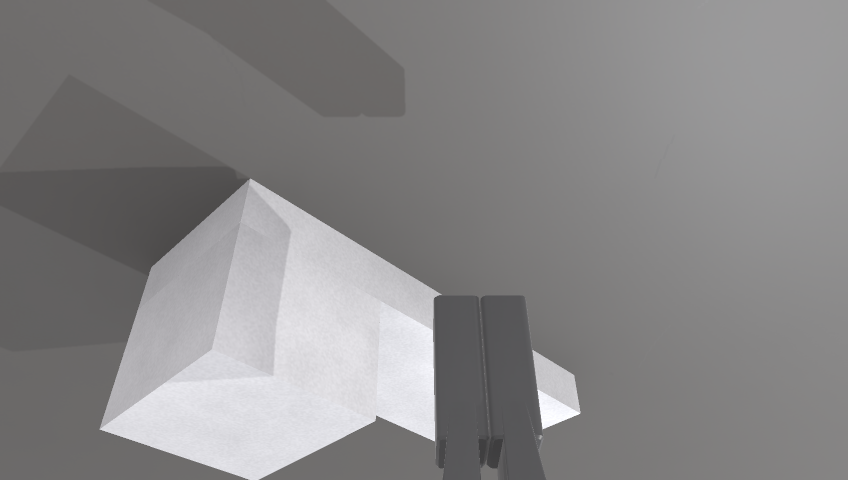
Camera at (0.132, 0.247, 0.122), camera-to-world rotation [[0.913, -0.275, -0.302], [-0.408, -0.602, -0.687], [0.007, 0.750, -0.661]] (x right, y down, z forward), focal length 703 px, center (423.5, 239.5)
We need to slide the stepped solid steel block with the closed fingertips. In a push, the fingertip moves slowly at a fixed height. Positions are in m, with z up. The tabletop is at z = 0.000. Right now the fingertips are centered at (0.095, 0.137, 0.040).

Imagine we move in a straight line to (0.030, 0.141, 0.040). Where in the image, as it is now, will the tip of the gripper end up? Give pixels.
(200, 372)

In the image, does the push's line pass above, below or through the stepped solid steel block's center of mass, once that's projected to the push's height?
Above it

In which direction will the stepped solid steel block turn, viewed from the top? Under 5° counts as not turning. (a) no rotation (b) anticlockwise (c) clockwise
b
